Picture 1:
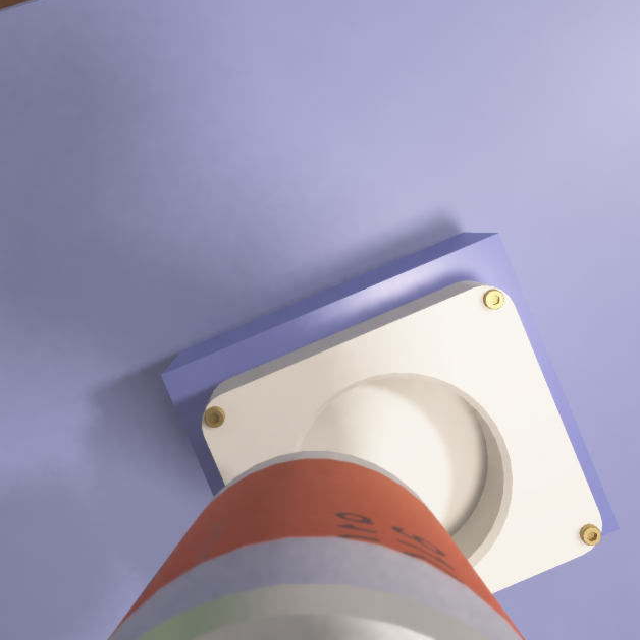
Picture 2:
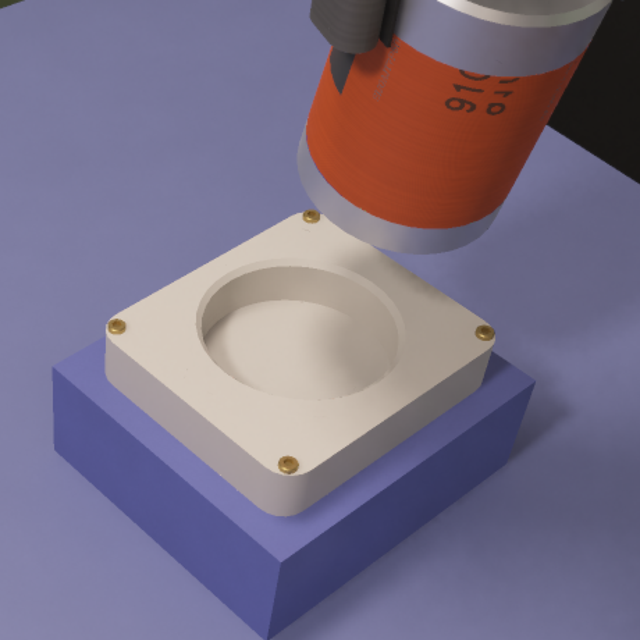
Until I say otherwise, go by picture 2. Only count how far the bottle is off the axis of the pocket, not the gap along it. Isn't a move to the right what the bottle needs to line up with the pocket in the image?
No

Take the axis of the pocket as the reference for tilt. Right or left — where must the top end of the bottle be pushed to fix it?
It must be pushed to the left.

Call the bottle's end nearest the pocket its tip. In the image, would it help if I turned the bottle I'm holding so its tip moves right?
Yes

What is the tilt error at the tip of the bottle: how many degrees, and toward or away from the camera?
8° away from the camera

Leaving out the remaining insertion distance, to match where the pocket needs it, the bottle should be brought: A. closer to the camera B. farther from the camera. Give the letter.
A
